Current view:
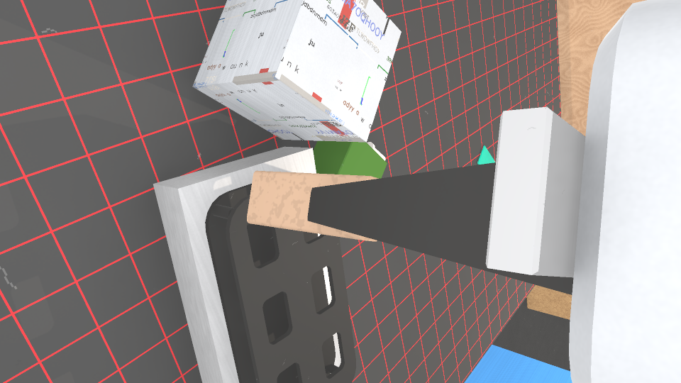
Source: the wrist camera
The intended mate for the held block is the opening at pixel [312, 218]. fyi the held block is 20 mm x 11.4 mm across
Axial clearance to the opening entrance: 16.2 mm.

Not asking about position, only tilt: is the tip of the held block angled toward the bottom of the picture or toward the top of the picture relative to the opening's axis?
Down
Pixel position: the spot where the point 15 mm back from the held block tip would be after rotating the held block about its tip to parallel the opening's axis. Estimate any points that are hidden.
x=285, y=202
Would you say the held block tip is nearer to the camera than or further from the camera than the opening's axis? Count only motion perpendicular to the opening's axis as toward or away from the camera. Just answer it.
Nearer
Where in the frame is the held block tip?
x=260, y=198
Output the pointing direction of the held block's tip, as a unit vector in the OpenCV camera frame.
[-0.80, -0.06, 0.60]
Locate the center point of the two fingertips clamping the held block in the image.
x=335, y=209
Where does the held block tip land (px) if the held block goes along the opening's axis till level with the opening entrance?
x=236, y=194
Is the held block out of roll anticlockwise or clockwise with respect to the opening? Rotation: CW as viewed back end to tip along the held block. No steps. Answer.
Clockwise
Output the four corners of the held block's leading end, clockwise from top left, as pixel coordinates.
x=253, y=169, x=274, y=175, x=267, y=225, x=245, y=223
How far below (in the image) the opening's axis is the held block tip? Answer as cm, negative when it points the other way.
-0.43
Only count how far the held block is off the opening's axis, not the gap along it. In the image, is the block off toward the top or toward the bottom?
Top
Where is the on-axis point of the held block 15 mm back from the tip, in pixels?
x=289, y=201
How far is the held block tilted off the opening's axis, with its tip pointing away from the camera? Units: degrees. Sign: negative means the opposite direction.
-6.0
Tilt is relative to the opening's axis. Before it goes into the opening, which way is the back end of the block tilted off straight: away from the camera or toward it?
The back end is tilted 6.0° away from the camera.
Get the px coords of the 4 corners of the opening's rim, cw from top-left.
x=298, y=200, x=319, y=191, x=326, y=235, x=305, y=245
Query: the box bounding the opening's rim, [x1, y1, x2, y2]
[298, 191, 326, 245]
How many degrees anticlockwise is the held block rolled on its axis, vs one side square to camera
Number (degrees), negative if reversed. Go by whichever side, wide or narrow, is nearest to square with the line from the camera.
-3.4
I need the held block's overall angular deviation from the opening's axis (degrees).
6.8
